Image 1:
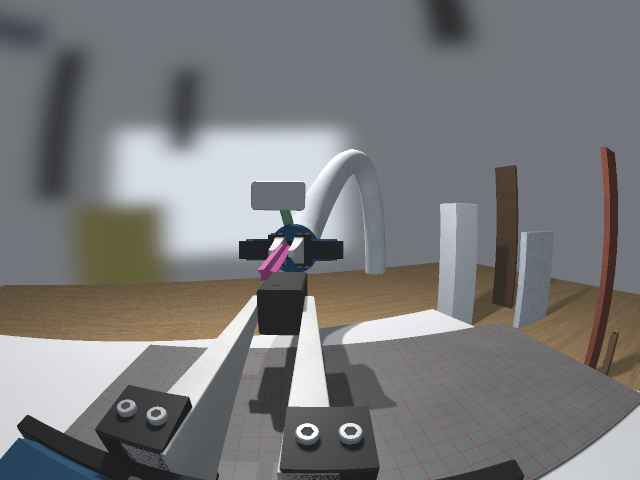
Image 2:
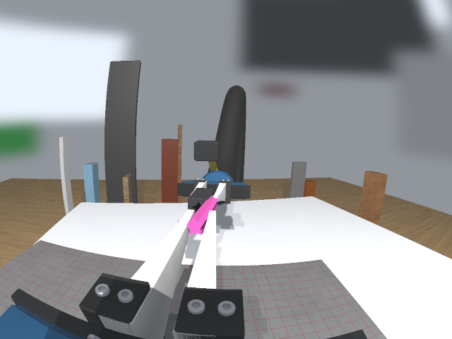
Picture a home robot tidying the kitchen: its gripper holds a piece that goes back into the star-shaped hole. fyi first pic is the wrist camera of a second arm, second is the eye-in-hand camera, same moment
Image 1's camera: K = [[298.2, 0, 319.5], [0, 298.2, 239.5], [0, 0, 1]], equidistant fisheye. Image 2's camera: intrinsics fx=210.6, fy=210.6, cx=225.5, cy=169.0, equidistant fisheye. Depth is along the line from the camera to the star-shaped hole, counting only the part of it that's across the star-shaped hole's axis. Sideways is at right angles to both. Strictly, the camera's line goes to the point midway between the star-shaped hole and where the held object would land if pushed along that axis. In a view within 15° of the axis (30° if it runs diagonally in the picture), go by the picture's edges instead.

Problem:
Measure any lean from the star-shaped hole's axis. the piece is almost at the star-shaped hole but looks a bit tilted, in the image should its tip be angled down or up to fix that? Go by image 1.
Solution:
its tip should be angled up.
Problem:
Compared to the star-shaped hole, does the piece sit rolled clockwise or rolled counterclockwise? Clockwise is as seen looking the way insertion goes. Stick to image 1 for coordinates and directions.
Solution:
counterclockwise
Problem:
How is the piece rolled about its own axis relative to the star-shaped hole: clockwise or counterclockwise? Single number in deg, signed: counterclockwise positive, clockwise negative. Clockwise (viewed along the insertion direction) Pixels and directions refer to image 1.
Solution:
8
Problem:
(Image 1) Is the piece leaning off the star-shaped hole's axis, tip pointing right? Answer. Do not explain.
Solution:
no
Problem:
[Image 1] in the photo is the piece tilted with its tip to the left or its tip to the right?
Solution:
left
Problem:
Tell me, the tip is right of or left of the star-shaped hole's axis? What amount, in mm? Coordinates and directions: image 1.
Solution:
left, 13.7 mm
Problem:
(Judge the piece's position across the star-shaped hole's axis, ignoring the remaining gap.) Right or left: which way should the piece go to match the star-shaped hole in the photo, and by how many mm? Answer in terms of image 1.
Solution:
Right, 13.7 mm
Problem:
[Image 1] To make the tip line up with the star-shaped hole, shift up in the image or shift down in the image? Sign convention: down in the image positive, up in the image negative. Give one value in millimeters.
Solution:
9.1
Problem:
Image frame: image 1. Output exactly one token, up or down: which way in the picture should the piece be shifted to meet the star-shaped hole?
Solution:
down
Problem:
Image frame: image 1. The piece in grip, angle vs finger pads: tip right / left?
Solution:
left
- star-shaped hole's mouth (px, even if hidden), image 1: (289, 290)
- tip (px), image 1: (266, 274)
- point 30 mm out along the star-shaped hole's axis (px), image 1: (294, 279)
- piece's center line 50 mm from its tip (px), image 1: (280, 255)
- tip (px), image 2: (213, 201)
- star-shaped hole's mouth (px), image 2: (198, 209)
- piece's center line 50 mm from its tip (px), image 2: (203, 215)
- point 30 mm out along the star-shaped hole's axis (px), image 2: (192, 221)
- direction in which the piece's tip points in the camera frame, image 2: [0.08, -0.05, 1.00]
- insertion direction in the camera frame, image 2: [0.05, -0.14, 0.99]
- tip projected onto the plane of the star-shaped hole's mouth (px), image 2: (213, 201)
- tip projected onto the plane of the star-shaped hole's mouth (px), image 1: (266, 274)
